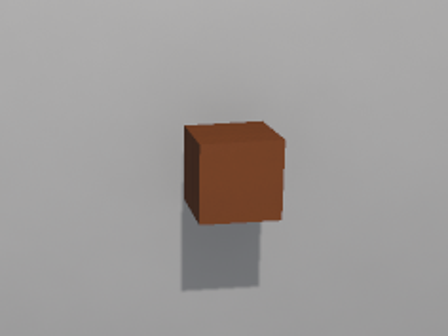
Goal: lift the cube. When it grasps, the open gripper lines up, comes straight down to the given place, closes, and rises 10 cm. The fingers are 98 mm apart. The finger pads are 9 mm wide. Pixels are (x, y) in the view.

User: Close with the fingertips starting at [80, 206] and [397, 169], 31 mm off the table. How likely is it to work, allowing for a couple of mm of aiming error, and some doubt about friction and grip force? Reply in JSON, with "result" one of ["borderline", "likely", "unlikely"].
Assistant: {"result": "unlikely"}
